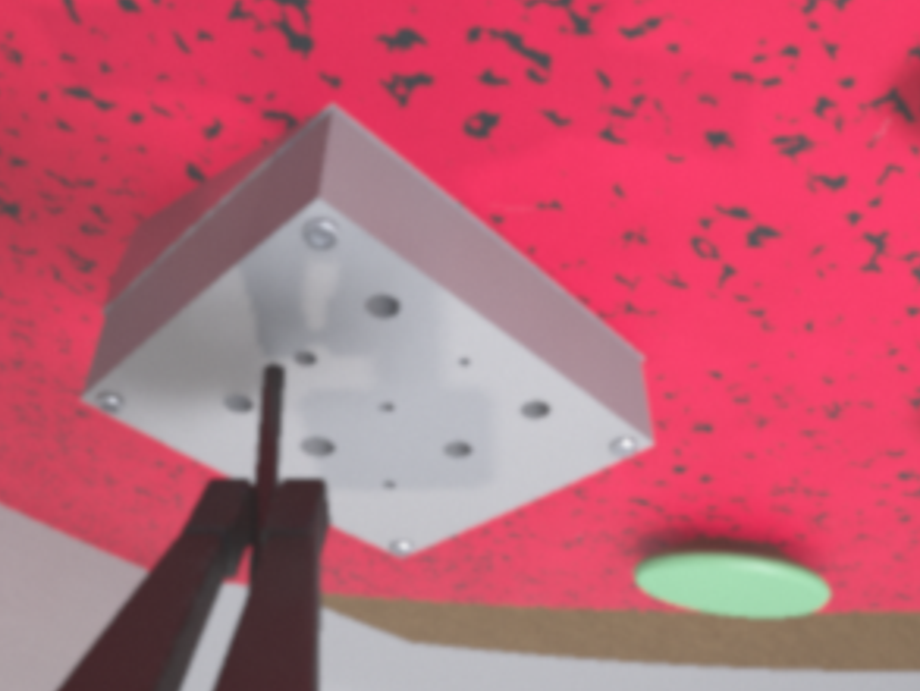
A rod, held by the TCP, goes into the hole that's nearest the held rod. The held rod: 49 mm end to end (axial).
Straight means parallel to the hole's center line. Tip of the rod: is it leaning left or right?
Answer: Left.
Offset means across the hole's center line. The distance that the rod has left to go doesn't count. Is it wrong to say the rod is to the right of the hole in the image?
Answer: Yes
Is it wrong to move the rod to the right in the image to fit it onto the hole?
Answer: No
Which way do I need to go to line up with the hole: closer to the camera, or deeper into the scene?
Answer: Deeper into the scene.
